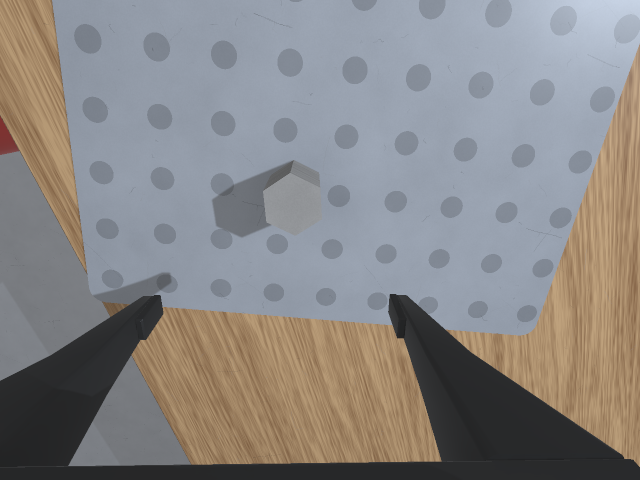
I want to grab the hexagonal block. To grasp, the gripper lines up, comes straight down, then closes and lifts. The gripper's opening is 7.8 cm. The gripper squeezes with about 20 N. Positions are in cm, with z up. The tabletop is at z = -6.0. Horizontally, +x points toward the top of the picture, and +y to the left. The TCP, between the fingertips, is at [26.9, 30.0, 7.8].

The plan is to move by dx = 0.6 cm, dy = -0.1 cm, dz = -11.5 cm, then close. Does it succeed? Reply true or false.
true
